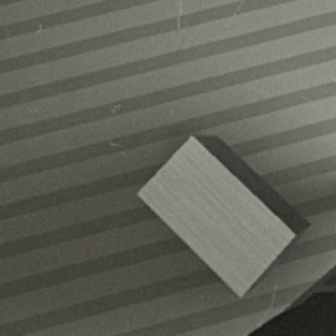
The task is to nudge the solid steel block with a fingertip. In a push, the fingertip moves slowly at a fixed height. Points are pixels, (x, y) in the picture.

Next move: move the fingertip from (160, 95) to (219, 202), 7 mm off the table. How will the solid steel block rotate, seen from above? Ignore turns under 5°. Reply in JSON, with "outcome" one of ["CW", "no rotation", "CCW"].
{"outcome": "no rotation"}
